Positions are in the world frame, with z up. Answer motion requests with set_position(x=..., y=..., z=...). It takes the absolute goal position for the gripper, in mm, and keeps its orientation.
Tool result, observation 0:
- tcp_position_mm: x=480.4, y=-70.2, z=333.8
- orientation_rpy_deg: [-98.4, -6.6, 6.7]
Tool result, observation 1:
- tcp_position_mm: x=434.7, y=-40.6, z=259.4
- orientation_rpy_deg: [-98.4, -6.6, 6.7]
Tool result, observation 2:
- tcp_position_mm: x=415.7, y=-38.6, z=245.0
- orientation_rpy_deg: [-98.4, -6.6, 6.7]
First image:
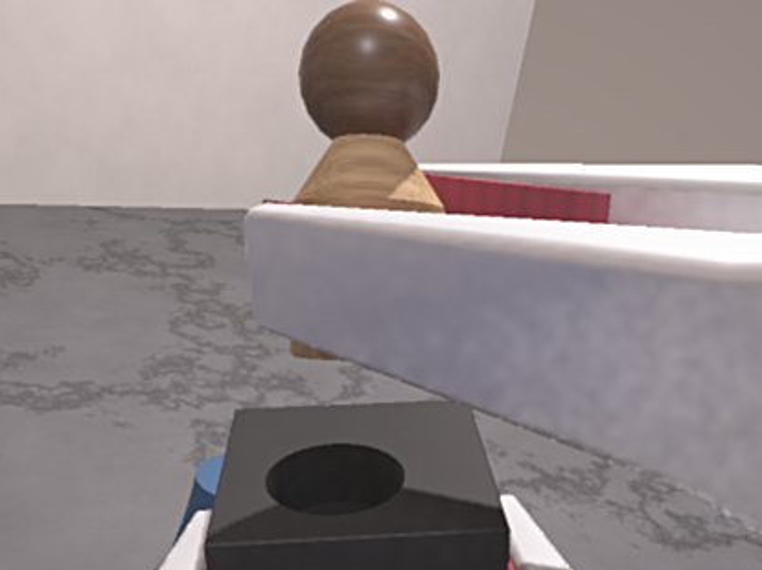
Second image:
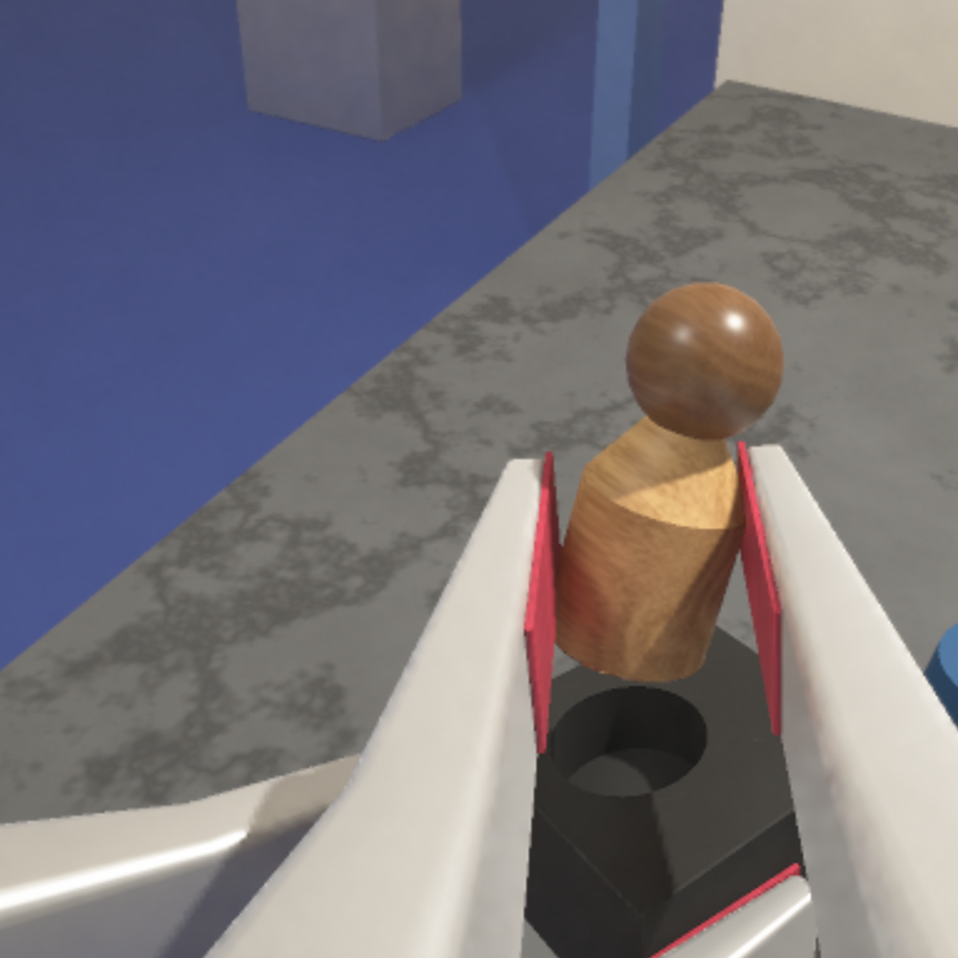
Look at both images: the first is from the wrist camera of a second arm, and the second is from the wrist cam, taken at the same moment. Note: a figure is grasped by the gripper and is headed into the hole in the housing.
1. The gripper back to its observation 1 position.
set_position(x=434.7, y=-40.6, z=259.4)
